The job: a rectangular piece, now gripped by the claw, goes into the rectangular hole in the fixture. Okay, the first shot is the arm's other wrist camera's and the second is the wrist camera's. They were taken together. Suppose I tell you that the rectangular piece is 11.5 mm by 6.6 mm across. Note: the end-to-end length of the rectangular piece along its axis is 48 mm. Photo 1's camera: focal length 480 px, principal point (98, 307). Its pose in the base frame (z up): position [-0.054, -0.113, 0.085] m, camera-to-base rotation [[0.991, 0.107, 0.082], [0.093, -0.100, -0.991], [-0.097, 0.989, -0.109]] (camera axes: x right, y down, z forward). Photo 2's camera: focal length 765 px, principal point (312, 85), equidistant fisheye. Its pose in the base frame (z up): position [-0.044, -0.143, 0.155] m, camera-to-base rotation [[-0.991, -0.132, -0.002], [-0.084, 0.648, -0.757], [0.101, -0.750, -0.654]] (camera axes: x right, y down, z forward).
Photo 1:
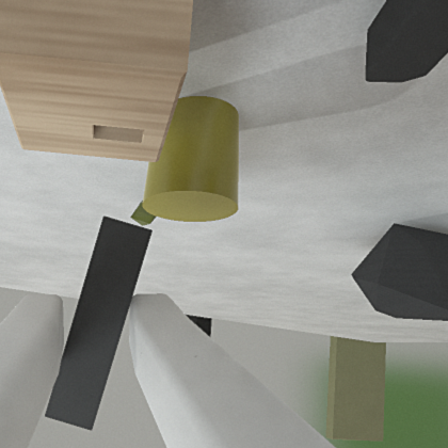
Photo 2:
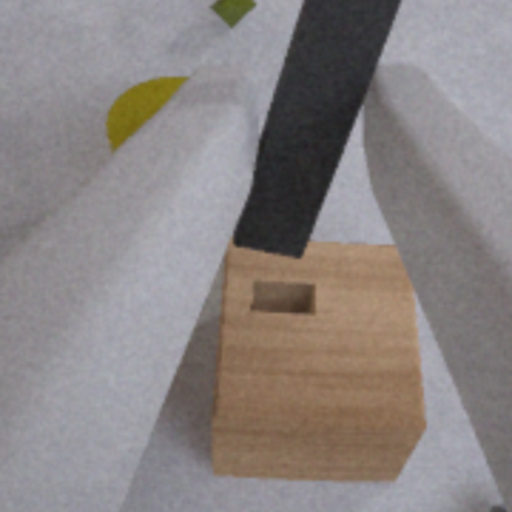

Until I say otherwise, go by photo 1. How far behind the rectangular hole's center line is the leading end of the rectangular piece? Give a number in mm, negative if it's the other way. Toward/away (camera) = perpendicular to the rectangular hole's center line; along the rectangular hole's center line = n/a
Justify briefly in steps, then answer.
Photo 1: tip at (127, 224), rectangular hole at (118, 134)
Photo 2: tip at (267, 240), rectangular hole at (282, 296)
Let g be the gap along the axis, d the offset away from photo 1's camera, and s the offset to the right in photo 1
s ≈ 4.3 mm
In photo 1 it looks 18.9 mm out along the axis: 0.9 g + 0.44 d - 0.01 s = 18.9
In photo 2 it looks 8.9 mm out along the axis: 0.55 g + 0.83 d - 0.09 s = 8.9
Solving: g = 23.0 mm, d = -4.1 mm
So: -4.1
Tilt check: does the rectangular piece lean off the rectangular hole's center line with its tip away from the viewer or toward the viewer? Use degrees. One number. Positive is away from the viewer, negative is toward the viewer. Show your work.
If it were straight, the rectangular piece would be seen about 74° from end-on
It's seen about 84° from end-on
Its tail end leans 84 - 74 = 10° away from the viewer, so its tip points toward the viewer
So: -10
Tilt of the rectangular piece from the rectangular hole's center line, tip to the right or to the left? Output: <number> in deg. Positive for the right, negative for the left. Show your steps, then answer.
Tip at (127, 224)
30 mm back along its center line: (90, 347)
If it were straight, that would be at (115, 354)
The difference has a component of 25.5 px to the left
At about 4.37 px/mm, that's 25.5 / 4.37 = 5.8 mm
Its tail end leans asin(5.8 / 30) = 11° that way, so its tip points to the right
So: +11
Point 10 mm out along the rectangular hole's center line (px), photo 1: (114, 174)
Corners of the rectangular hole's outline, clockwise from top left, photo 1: (93, 125), (144, 130), (141, 143), (93, 139)
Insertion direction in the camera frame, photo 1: [0.10, -0.99, 0.11]
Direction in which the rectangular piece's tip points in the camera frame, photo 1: [0.28, -0.96, -0.08]
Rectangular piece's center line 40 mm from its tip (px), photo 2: (341, 28)
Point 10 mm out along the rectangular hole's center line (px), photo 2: (286, 267)
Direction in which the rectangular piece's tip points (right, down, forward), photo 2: [-0.29, 0.83, 0.47]
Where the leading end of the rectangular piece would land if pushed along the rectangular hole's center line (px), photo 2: (260, 313)
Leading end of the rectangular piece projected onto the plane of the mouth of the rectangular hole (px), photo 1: (136, 128)
